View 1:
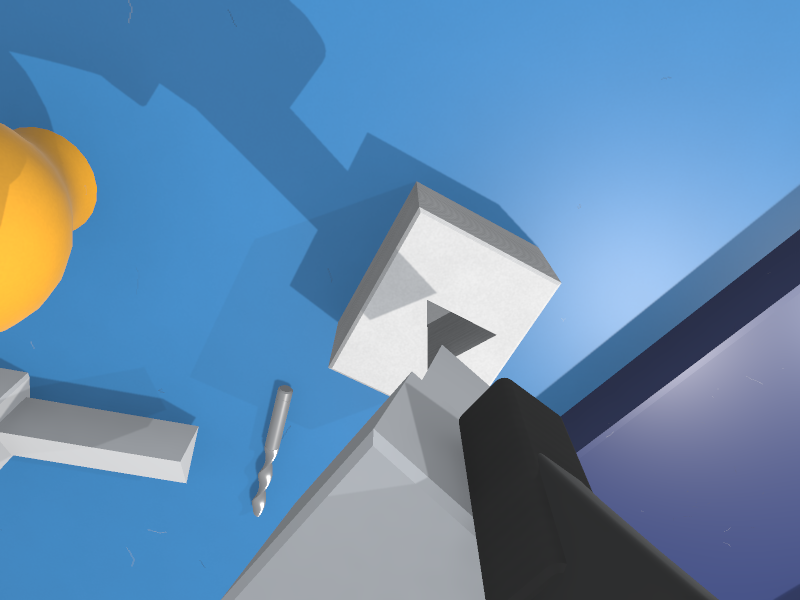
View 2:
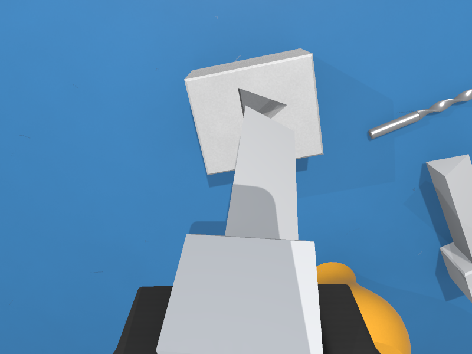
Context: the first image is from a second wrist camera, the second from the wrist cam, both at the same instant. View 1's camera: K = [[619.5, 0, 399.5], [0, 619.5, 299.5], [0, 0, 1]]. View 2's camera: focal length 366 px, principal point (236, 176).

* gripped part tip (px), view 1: (458, 390)
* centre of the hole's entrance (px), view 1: (450, 335)
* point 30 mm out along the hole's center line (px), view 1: (459, 391)
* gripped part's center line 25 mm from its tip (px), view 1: (447, 422)
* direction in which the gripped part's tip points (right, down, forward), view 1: [0.17, -0.12, 0.98]
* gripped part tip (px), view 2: (262, 130)
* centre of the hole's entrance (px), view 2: (257, 110)
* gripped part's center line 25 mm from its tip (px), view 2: (258, 175)
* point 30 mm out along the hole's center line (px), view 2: (261, 129)
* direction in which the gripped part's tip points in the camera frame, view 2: [0.10, -0.65, 0.75]
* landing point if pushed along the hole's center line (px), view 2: (257, 111)
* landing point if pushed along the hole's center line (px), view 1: (449, 335)
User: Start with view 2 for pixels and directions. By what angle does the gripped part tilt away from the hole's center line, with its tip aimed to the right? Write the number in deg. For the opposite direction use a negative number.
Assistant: 6
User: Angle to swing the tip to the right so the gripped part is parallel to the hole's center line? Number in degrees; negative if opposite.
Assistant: -6
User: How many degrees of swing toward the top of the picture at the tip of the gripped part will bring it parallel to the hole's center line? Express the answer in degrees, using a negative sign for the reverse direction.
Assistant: -18
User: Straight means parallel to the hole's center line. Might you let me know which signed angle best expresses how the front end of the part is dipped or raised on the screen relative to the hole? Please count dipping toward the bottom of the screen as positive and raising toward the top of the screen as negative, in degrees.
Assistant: -18°
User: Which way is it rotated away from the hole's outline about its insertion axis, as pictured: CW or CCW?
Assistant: CW
